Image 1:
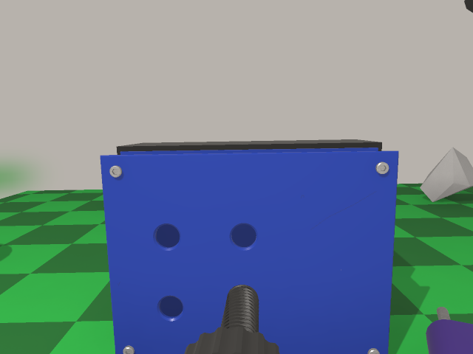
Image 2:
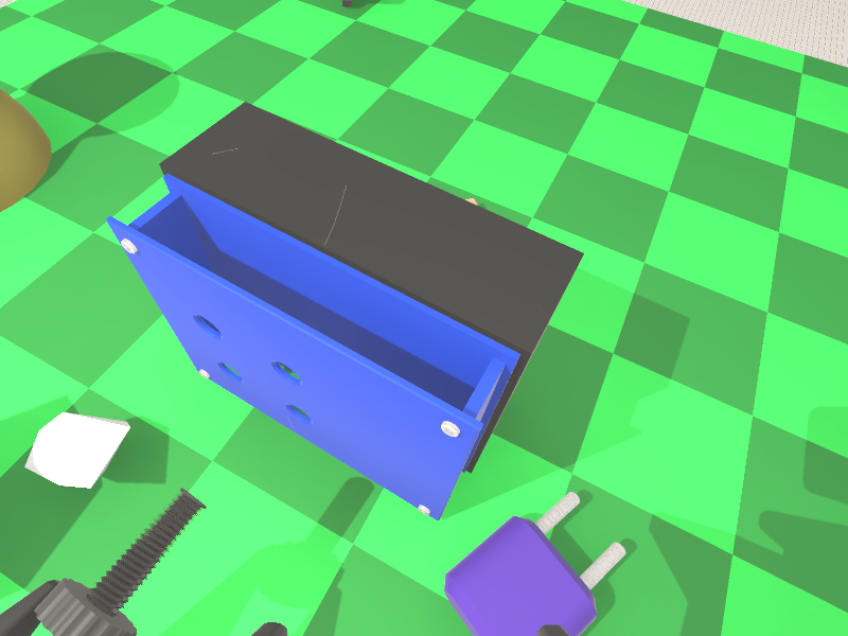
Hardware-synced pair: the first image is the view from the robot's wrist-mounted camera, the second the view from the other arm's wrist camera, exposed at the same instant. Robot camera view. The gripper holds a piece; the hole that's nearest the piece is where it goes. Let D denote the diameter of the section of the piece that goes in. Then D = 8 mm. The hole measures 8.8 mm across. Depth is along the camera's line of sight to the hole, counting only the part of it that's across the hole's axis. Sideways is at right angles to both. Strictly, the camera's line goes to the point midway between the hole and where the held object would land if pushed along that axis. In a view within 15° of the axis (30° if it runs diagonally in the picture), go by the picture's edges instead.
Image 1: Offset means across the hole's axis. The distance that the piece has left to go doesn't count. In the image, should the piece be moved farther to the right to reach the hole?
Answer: No
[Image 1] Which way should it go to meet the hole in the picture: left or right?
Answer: Left
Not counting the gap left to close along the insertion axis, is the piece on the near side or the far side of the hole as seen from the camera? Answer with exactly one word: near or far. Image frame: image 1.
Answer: far
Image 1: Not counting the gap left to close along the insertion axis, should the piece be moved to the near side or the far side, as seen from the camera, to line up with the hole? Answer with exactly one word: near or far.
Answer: near
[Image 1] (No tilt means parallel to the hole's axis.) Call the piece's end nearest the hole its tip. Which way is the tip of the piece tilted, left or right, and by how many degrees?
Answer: Right, 2 degrees
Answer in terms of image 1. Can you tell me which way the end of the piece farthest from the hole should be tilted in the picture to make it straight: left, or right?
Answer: Right
